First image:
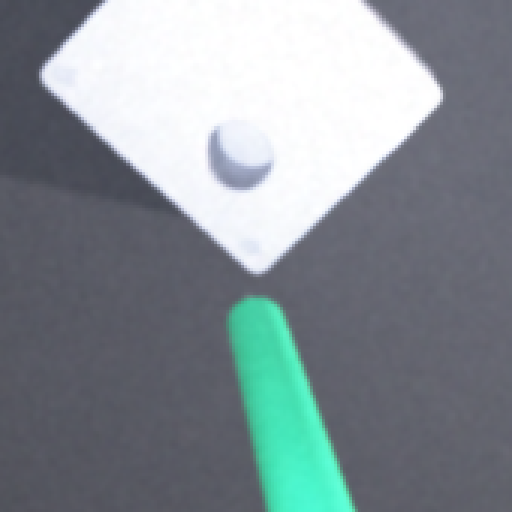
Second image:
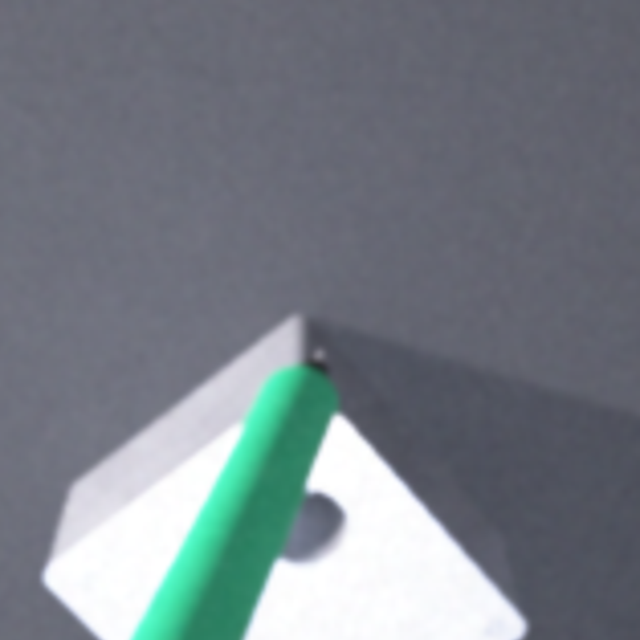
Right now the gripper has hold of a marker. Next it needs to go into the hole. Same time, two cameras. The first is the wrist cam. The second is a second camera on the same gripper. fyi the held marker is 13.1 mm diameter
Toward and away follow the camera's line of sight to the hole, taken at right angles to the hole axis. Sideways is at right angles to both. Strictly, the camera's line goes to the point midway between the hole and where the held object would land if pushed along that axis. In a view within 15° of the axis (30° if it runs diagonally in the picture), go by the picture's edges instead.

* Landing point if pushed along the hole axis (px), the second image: (320, 352)
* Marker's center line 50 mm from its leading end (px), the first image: (268, 367)
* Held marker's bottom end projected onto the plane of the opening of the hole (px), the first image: (249, 296)
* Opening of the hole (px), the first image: (237, 156)
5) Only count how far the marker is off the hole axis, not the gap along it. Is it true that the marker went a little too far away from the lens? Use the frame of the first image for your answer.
Yes
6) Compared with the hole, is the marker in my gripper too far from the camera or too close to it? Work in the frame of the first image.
It's too far from the camera.
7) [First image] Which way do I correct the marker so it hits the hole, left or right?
left
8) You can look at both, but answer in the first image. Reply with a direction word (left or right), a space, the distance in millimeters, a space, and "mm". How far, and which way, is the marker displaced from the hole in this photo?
right 16 mm
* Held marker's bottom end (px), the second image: (320, 356)
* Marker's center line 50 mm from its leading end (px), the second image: (263, 479)
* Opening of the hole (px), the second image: (305, 528)
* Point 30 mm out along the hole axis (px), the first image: (222, 182)
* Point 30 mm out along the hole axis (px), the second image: (306, 613)
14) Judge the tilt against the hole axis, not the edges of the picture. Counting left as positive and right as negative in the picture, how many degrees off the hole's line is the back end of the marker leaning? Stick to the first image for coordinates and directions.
-9°
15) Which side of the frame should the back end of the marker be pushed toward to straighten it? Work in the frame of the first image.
Left
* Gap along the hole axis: 2 mm
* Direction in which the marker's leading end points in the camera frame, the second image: [0.31, -0.41, 0.86]
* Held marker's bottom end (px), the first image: (248, 298)
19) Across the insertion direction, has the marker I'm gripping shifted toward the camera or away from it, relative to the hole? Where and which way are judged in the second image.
It has shifted toward the camera.
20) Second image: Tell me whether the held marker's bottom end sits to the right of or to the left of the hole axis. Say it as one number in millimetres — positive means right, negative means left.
+4
